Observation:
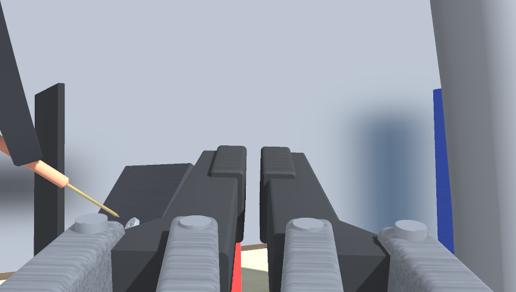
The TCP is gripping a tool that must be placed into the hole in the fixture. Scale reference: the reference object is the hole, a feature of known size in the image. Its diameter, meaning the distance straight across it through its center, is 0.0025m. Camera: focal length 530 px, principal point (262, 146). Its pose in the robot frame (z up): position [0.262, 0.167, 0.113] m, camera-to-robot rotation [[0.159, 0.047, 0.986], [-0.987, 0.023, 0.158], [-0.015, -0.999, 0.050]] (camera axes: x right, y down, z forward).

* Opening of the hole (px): (130, 224)
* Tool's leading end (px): (119, 217)
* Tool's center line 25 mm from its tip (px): (82, 193)
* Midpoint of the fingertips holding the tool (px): (28, 158)
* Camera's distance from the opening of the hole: 30.4 cm
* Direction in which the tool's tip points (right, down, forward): [0.61, 0.55, 0.57]
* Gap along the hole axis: 7.9 mm
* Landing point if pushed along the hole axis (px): (130, 224)
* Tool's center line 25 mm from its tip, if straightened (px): (81, 193)
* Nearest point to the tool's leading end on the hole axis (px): (118, 217)
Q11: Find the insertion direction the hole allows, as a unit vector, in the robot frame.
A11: [0.65, -0.54, -0.54]
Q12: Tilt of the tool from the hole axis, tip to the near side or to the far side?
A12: Far side
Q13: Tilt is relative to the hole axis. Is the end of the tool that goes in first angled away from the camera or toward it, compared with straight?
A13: away
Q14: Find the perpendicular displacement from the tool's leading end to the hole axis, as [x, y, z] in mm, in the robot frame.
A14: [-0.1, 0.3, -0.3]
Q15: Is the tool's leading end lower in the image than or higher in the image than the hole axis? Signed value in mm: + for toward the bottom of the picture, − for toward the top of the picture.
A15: -0.4
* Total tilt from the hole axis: 3.1°
